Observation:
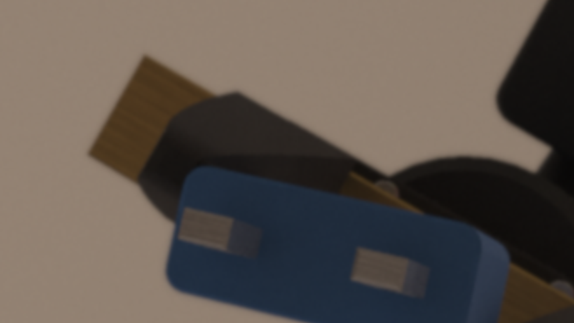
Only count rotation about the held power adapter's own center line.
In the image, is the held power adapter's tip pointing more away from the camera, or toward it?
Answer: toward

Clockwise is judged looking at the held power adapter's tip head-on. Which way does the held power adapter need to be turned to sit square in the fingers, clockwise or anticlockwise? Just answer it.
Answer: clockwise

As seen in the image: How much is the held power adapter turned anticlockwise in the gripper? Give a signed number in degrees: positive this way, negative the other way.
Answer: +18

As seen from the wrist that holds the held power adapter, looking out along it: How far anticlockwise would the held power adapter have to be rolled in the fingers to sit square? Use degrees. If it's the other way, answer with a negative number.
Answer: +18
